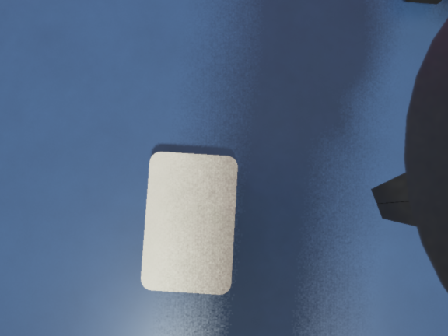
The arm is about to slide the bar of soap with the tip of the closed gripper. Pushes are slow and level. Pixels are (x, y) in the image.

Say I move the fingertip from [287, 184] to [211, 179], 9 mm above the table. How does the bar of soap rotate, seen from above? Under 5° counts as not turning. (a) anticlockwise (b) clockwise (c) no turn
a
